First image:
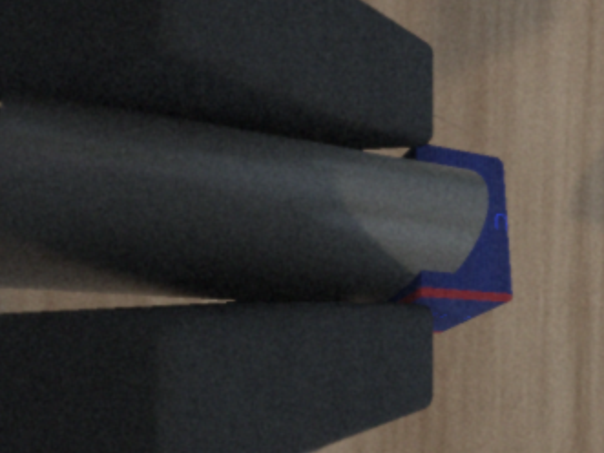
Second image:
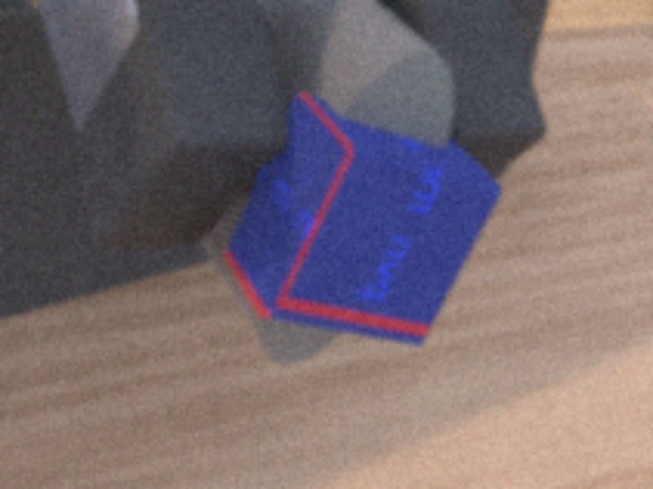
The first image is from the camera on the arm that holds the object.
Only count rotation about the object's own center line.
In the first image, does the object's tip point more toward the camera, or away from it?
Away

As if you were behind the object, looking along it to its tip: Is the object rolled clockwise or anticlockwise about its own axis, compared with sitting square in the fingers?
Anticlockwise
